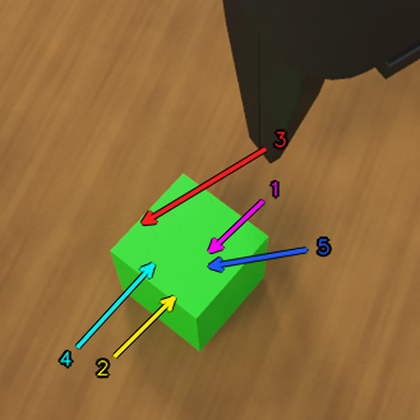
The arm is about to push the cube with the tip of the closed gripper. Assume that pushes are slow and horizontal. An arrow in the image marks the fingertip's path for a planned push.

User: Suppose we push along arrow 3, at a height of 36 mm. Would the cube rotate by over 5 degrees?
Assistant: Yes

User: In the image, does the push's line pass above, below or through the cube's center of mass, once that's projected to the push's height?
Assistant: Above it

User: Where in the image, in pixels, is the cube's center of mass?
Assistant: [191, 264]

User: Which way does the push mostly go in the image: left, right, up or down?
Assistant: left

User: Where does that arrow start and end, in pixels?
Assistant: From [264, 149] to [143, 222]
